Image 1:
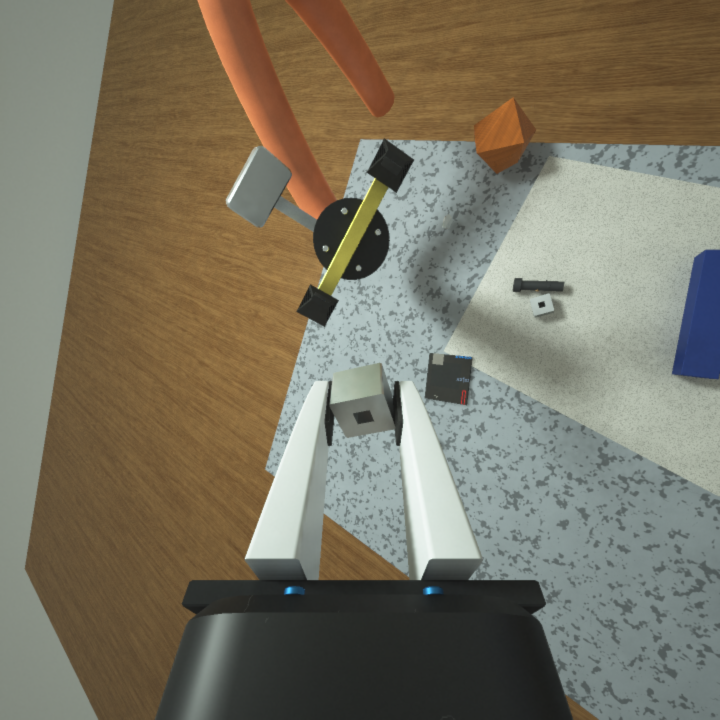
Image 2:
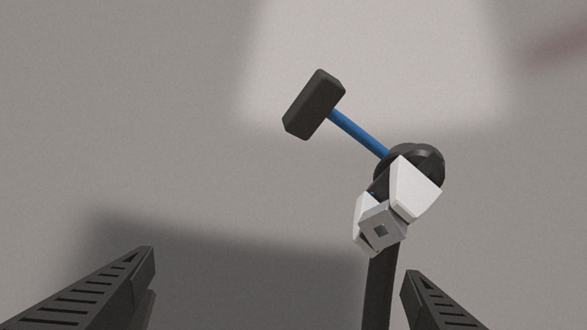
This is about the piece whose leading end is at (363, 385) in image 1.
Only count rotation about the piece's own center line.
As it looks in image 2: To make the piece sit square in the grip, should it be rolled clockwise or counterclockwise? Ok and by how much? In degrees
16 degrees counterclockwise

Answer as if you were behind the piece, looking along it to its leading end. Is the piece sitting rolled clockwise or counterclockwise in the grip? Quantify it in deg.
16 degrees counterclockwise
